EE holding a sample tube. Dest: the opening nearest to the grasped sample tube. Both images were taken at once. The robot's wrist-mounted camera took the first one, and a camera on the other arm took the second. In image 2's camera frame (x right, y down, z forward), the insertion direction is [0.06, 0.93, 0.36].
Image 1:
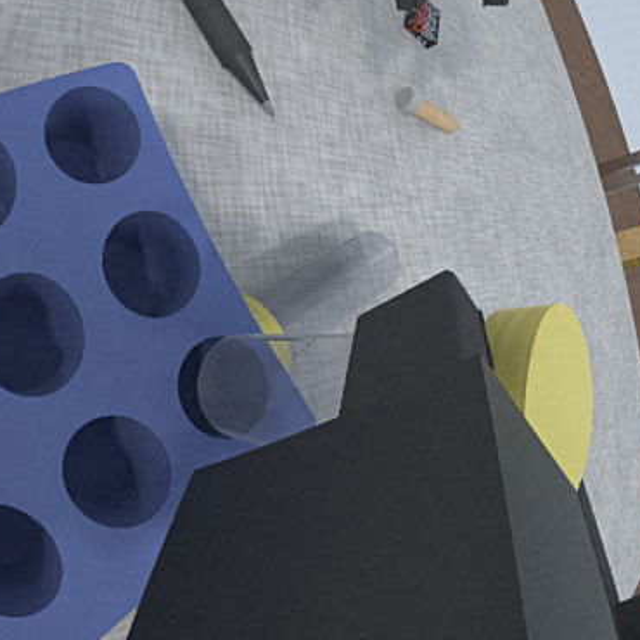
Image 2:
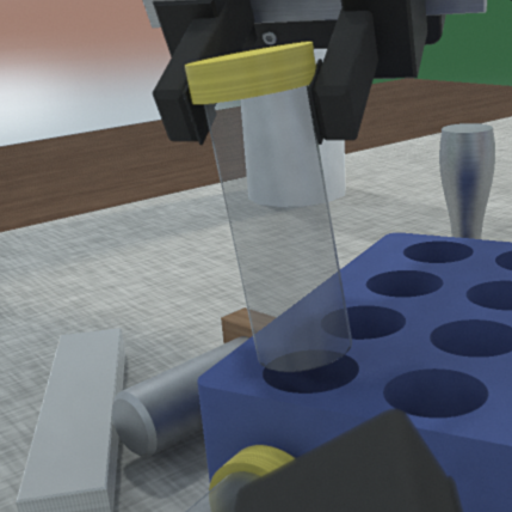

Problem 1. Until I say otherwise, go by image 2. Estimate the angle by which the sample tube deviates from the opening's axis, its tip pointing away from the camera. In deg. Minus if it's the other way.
-2

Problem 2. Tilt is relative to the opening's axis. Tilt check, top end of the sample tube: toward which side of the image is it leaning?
Left

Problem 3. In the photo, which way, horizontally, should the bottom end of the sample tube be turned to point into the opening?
Left

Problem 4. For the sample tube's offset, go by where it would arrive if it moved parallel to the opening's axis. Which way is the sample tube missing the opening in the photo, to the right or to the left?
It's missing it to the left.

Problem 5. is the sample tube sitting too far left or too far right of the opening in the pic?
too far left
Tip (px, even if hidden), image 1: (241, 386)
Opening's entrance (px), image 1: (225, 387)
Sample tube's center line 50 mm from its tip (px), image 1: (382, 402)
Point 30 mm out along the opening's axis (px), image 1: (284, 387)
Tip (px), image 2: (305, 352)
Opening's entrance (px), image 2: (310, 370)
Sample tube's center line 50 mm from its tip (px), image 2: (274, 191)
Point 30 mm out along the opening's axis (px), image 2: (304, 278)
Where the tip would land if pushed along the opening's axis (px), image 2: (306, 372)
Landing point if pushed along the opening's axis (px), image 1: (230, 386)

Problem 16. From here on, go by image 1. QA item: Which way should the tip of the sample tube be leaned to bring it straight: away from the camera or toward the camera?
The tip should be leaned 5° away from the camera.

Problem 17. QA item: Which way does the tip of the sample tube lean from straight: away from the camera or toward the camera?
The tip leans 5° toward the camera.
